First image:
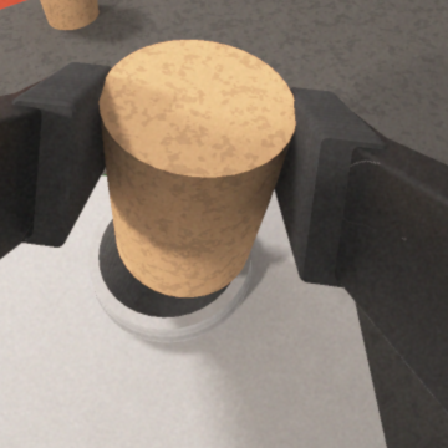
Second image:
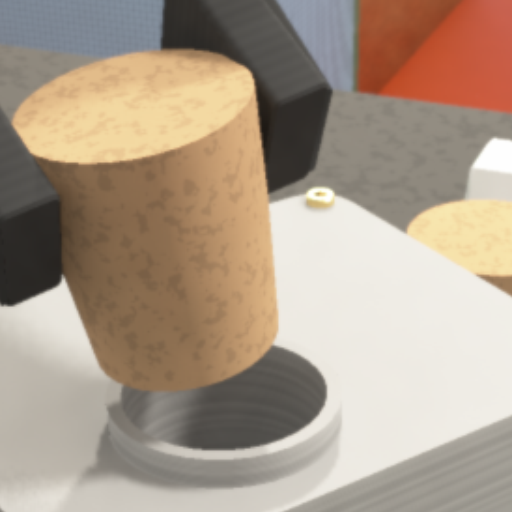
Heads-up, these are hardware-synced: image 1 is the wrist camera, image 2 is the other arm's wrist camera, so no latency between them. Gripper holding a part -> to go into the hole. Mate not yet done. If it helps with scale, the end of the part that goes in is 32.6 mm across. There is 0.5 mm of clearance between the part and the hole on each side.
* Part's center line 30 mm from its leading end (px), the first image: (193, 135)
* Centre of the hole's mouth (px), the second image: (224, 391)

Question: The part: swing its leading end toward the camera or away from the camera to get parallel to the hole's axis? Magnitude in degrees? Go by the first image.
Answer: Toward, 3 deg

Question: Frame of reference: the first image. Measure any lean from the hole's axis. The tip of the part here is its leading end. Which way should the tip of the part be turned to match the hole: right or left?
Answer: Right
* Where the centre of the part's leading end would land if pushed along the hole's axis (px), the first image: (187, 259)
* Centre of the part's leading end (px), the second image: (187, 335)
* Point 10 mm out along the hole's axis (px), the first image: (164, 219)
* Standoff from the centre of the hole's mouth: 10 mm
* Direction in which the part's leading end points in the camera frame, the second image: [0.14, 0.74, 0.65]
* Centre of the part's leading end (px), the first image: (183, 231)
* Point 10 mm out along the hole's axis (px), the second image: (221, 338)
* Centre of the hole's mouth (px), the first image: (169, 246)
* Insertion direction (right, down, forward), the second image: [0.00, 0.80, 0.61]
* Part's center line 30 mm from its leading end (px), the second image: (146, 163)

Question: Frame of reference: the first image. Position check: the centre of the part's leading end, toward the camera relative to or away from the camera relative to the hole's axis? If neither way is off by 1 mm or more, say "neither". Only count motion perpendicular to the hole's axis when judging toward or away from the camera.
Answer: Toward
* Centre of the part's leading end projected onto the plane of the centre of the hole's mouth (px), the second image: (190, 391)

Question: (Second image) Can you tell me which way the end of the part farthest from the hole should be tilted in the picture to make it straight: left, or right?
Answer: Right
